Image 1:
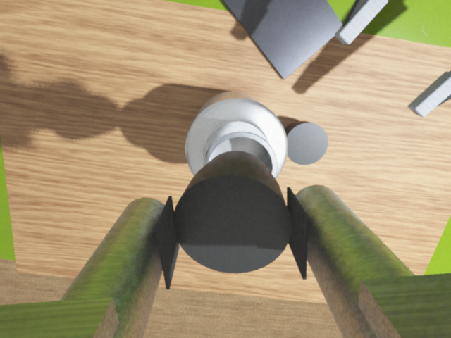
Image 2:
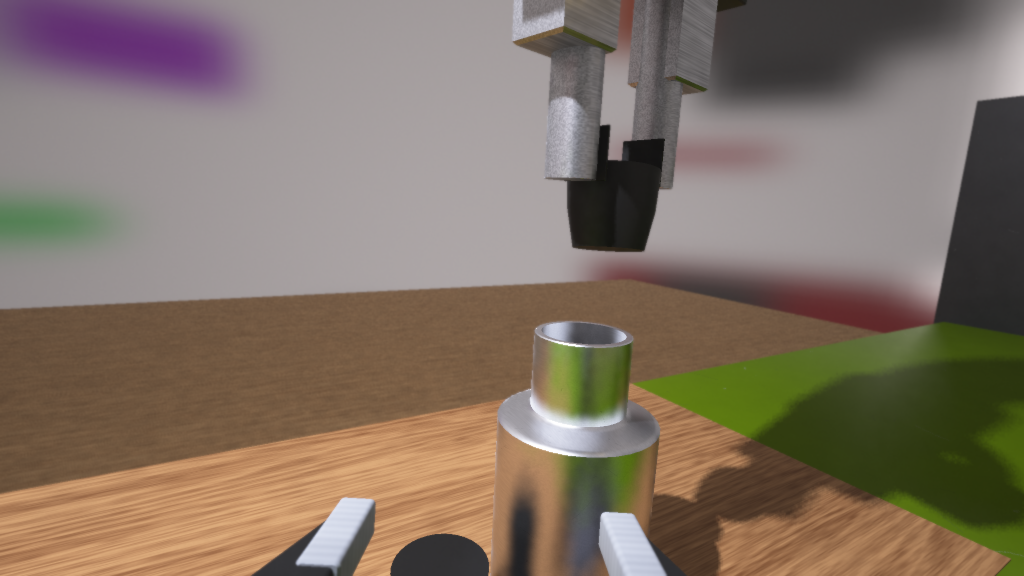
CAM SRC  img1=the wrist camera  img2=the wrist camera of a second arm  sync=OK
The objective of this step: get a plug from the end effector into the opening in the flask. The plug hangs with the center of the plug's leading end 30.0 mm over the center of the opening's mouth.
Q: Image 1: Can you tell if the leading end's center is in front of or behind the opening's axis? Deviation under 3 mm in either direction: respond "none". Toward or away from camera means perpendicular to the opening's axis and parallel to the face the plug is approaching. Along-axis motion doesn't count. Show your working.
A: Image 1: leading end at (236, 182), opening at (240, 168)
Image 2: leading end at (607, 249), opening at (583, 332)
Let g be the gap along the axis, d the offset away from image 1's camera, and s the offset to the right in image 1
s ≈ -2.6 mm
In image 1 it looks 4.6 mm out along the axis: 0.33 g + 0.94 d + 0.03 s = 4.6
In image 2 it looks 29.0 mm out along the axis: 0.97 g + 0.13 d - 0.21 s = 29.0
Solving: g = 30.1 mm, d = -5.6 mm
Final answer: In front
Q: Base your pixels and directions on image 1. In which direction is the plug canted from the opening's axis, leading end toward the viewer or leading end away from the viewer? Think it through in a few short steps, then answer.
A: Leading end at (236, 182)
20 mm back along its center line: (232, 214)
If it were straight, that would be at (239, 208)
The difference has a component of 4.8 px away from the viewer
At about 3.15 px/mm, that's 4.8 / 3.15 = 1.5 mm
Its tail end leans asin(1.5 / 20) = 4° that way, so its leading end points toward the viewer
Final answer: Toward
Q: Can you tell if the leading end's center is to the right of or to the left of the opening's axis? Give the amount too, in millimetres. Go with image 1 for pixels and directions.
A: Left, 2.6 mm
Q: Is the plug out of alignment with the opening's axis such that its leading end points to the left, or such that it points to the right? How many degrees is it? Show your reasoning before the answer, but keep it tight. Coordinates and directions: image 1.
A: Leading end at (236, 182)
20 mm back along its center line: (232, 214)
If it were straight, that would be at (239, 208)
The difference has a component of 8.3 px to the left
At about 3.52 px/mm, that's 8.3 / 3.52 = 2.4 mm
Its tail end leans asin(2.4 / 20) = 7° that way, so its leading end points to the right
Final answer: Right, 7 deg
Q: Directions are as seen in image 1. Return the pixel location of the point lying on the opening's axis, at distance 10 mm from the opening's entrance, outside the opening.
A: (241, 176)
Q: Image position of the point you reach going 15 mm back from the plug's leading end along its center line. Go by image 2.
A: (610, 205)
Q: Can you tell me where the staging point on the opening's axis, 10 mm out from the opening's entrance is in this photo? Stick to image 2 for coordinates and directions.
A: (585, 304)
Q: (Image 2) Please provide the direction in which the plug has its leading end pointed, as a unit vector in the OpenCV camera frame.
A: [-0.07, 1.00, 0.03]
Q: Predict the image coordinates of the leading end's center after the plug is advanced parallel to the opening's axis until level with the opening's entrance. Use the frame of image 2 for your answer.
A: (600, 334)
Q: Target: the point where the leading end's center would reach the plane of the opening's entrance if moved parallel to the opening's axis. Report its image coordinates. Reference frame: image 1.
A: (232, 158)
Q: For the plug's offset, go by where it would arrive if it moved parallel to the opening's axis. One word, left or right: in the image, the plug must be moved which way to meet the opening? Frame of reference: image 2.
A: left
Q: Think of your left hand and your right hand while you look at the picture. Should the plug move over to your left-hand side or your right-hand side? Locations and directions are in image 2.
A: It should move over to the left-hand side.
